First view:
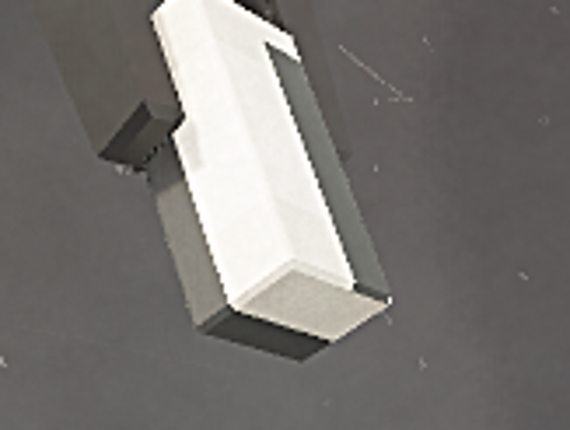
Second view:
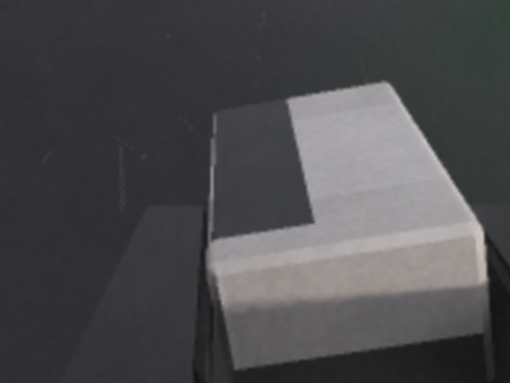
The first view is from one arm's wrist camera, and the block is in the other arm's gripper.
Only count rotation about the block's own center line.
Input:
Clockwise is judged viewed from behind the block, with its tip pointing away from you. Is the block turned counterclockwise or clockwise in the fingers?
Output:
Counterclockwise
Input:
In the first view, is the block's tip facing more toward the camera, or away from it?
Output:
Toward
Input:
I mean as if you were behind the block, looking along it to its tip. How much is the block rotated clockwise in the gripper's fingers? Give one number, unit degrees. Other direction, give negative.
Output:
-10
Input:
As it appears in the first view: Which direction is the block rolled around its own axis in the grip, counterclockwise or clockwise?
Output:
Clockwise
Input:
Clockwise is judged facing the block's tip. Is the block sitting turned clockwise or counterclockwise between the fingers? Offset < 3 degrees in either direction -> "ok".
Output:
Clockwise
